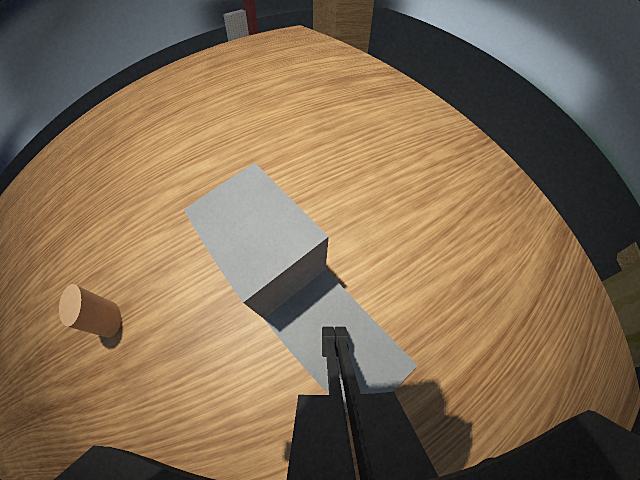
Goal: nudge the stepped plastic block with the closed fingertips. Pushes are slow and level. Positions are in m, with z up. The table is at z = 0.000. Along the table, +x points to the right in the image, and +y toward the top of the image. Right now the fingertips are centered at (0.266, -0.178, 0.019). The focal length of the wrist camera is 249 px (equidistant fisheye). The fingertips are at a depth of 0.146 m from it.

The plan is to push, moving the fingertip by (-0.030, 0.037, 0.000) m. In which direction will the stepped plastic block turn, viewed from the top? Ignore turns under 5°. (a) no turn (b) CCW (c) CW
a
